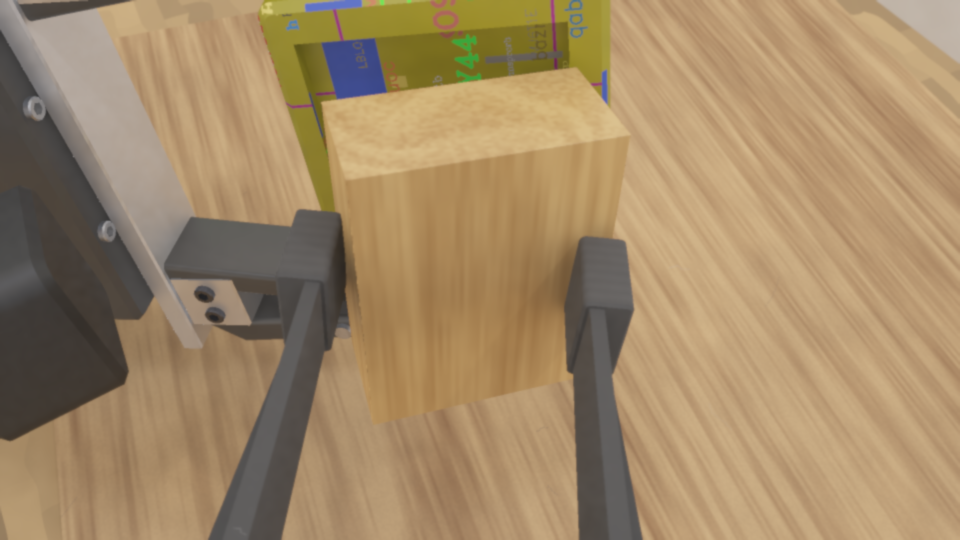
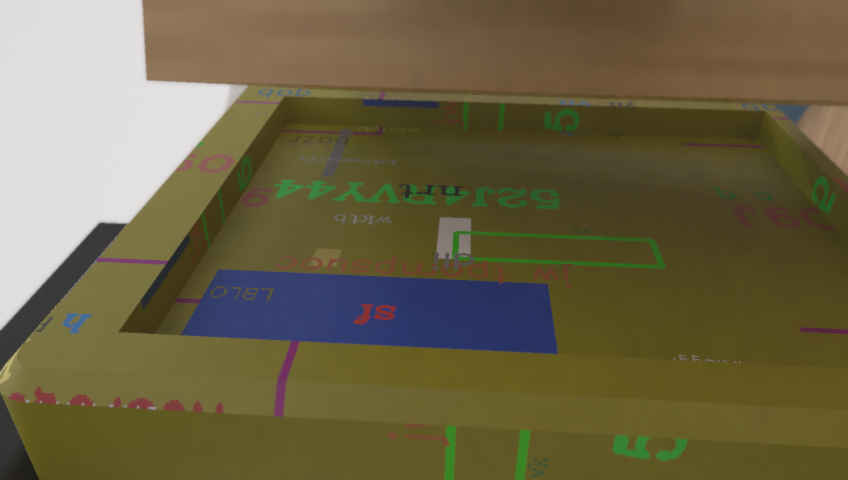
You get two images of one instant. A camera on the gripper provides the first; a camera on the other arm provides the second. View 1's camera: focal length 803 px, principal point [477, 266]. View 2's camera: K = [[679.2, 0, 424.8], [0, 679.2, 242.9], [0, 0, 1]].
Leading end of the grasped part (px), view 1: [453, 217]
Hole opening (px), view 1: [452, 173]
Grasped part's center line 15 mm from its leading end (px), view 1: [475, 265]
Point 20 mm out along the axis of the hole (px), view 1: [444, 239]
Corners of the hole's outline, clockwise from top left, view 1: [293, 44], [568, 21], [578, 275], [366, 285]
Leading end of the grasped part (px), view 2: [579, 96]
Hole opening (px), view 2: [532, 190]
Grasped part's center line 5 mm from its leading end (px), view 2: [584, 41]
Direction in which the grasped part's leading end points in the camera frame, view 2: [-0.03, 0.98, 0.21]
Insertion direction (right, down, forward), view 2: [-0.01, 0.85, 0.53]
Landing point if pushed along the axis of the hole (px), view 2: [567, 189]
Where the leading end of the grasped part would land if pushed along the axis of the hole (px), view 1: [457, 186]
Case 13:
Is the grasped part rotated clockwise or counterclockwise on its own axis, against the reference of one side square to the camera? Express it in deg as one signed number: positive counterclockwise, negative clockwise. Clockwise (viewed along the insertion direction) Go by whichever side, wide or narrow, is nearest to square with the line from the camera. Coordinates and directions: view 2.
1
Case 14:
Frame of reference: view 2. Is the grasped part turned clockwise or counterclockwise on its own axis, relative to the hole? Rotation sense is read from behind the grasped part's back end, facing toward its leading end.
Clockwise
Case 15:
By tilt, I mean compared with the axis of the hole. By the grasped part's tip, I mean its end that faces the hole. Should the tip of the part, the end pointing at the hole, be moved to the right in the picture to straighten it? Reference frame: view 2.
No
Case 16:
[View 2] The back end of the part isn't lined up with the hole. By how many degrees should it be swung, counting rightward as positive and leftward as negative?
+3°
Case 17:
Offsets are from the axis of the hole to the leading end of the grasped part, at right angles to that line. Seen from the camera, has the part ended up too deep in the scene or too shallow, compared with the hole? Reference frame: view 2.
Too deep
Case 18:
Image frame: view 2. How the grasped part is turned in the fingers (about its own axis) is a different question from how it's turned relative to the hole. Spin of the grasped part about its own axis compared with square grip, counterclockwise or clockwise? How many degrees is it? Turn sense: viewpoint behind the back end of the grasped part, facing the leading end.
4° counterclockwise
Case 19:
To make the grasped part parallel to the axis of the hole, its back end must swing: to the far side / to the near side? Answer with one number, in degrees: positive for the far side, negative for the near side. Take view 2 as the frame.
-20
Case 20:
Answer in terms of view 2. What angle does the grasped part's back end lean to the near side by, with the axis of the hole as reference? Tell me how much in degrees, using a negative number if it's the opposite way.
-20
